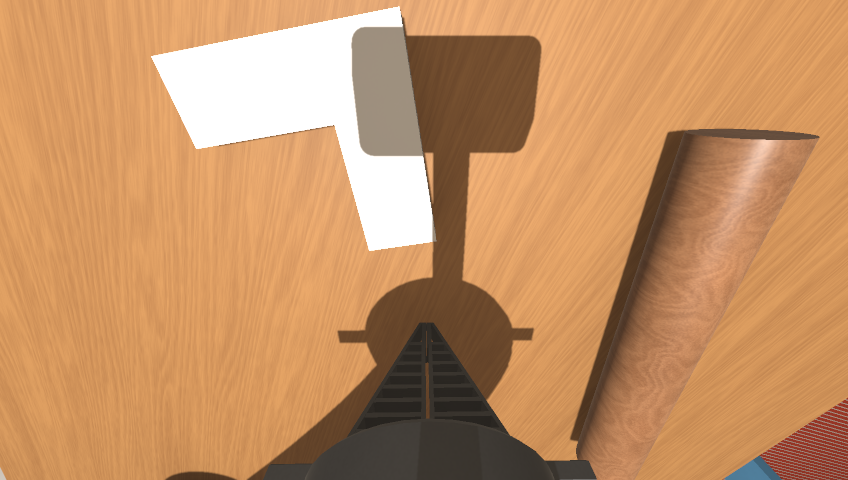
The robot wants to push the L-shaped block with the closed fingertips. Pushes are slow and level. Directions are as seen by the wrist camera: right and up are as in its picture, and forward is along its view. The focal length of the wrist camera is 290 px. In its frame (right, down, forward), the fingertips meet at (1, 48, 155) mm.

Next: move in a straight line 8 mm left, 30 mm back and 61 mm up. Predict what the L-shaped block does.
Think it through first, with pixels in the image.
The push goes from (426, 329) to (408, 210).
In the image, it goes mostly up.
The center of mass is at (335, 126).
The push's line passes right of the center of mass.
Pushing up, right of the center of mass, turns it counterclockwise.
Answer: It slides, and turns counterclockwise by about 5° (seen from above).

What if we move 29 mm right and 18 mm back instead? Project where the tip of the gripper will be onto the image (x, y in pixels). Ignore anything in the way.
(488, 342)

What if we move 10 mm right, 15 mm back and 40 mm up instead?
(446, 256)
